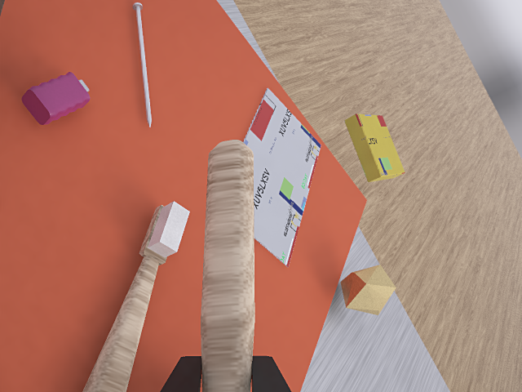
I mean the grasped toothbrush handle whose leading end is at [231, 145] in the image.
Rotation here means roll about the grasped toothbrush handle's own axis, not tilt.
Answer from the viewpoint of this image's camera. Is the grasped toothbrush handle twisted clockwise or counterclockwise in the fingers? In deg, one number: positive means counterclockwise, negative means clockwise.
19
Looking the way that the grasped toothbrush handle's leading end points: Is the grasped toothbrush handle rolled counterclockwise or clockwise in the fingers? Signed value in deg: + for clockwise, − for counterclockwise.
-19
